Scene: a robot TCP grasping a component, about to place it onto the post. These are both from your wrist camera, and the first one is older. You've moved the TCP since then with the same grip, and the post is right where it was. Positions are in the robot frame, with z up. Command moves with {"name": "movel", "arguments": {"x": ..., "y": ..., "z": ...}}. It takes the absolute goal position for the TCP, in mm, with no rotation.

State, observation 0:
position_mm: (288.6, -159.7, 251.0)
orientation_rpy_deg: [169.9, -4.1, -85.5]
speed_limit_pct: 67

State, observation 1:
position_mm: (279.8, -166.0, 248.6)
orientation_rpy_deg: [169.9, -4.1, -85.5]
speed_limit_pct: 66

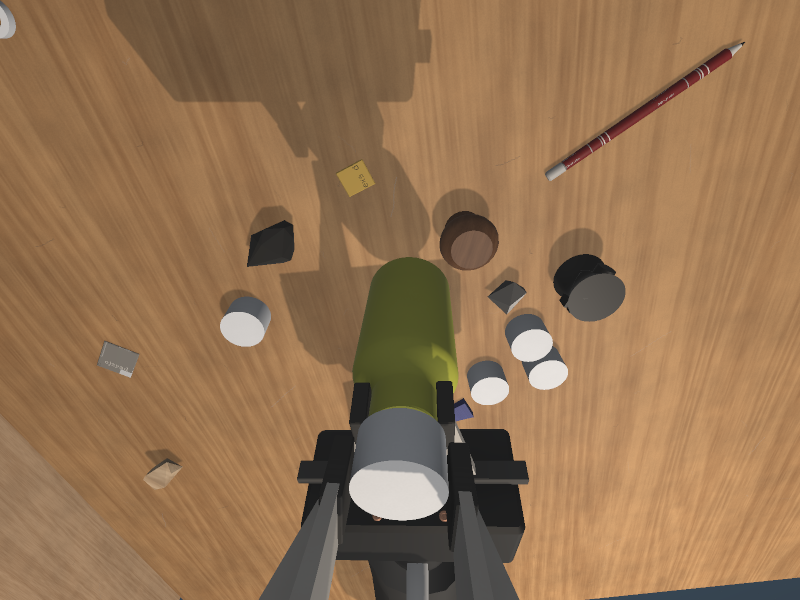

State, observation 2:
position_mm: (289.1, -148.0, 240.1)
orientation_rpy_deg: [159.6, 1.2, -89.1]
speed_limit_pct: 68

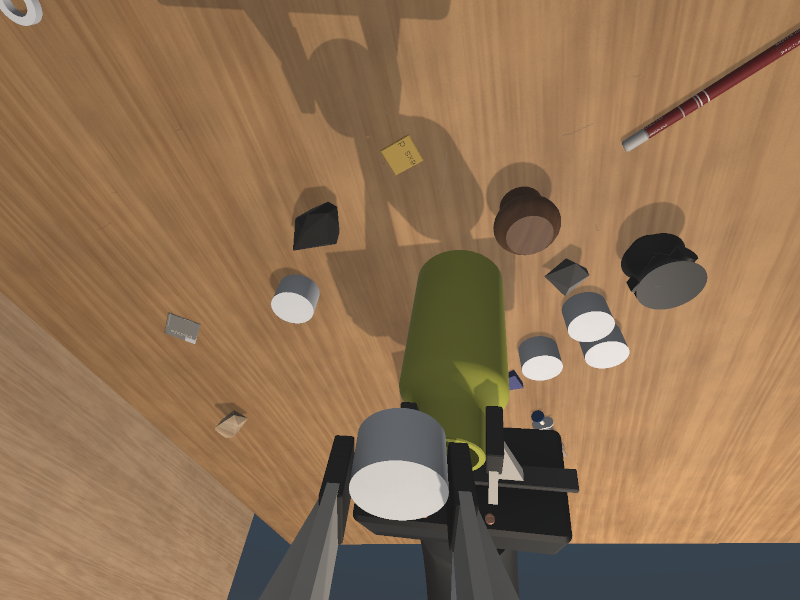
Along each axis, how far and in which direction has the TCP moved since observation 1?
(9.3, 18.0, -8.5)
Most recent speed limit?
68%
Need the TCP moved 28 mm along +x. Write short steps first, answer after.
Now at (289.1, -148.0, 240.1)
Move by (28.0, 0.0, 0.0)
x: 289.1 + 28.0 = 317.1
y: -148.0 + 0.0 = -148.0
z: 240.1 + 0.0 = 240.1
Final answer: {"name": "movel", "arguments": {"x": 317.1, "y": -148.0, "z": 240.1}}
